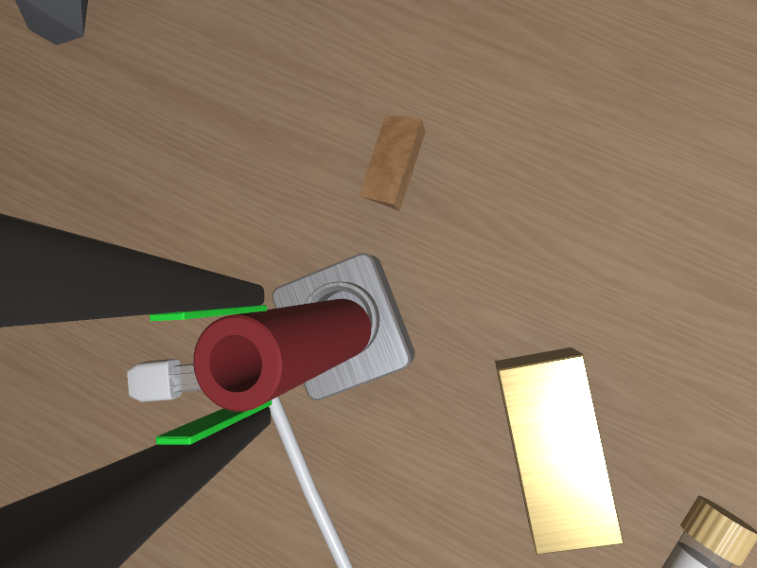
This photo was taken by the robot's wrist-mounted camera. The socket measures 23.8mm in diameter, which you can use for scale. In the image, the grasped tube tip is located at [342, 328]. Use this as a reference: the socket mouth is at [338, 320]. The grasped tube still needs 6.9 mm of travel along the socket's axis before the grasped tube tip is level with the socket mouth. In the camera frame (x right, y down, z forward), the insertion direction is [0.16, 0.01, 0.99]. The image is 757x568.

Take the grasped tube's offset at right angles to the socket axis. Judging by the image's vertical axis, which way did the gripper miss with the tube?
Down

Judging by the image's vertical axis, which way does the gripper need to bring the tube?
Up

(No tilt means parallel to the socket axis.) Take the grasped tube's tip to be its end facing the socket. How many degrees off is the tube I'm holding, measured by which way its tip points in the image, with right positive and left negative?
4°

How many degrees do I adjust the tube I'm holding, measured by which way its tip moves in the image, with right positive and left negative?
-4°

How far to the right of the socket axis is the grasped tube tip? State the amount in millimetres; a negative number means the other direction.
3.2

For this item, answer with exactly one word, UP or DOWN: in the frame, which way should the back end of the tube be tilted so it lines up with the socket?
UP

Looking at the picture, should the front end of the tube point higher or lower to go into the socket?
lower

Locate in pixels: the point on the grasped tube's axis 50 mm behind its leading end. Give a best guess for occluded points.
[293, 344]

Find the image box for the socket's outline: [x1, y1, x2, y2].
[309, 290, 367, 350]

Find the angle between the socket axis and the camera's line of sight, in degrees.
14 deg

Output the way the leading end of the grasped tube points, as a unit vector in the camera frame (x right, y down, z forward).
[0.23, -0.02, 0.97]

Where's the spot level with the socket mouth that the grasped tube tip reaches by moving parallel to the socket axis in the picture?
[345, 327]
